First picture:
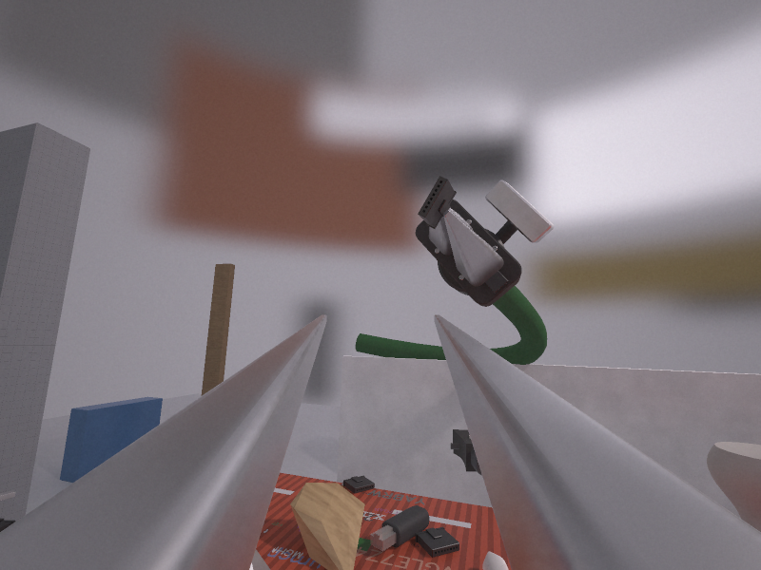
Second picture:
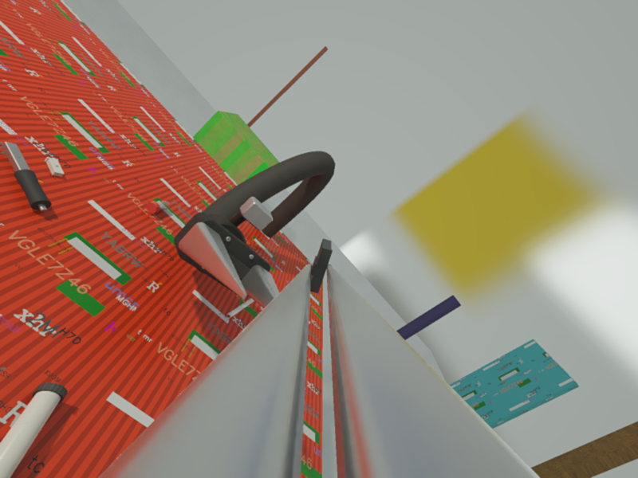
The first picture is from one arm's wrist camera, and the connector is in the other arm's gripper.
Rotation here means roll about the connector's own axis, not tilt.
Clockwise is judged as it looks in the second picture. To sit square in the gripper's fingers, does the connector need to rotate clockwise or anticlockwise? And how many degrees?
17° anticlockwise
